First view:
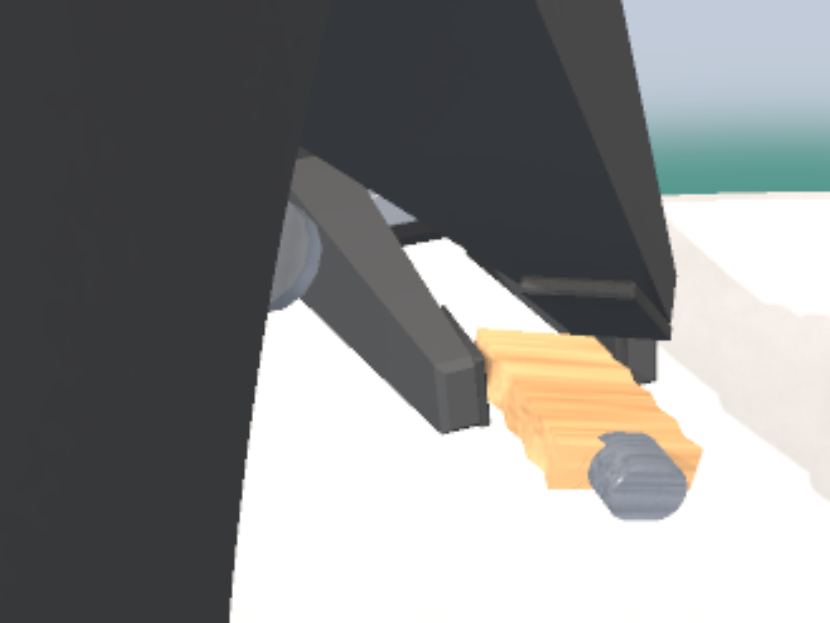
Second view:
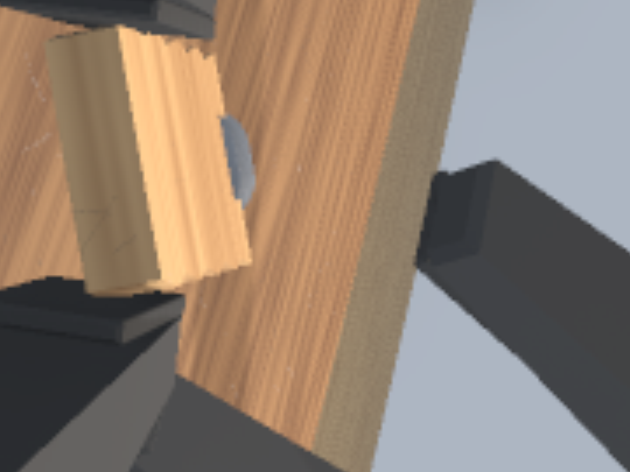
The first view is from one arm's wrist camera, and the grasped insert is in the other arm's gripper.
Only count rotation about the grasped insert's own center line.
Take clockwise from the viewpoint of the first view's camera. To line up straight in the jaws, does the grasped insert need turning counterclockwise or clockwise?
Counterclockwise

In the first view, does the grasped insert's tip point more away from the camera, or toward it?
Toward

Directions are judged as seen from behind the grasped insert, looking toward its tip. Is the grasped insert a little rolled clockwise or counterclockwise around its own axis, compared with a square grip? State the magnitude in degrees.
17 degrees counterclockwise

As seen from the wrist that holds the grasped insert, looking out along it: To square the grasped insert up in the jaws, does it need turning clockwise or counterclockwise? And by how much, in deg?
17 degrees clockwise
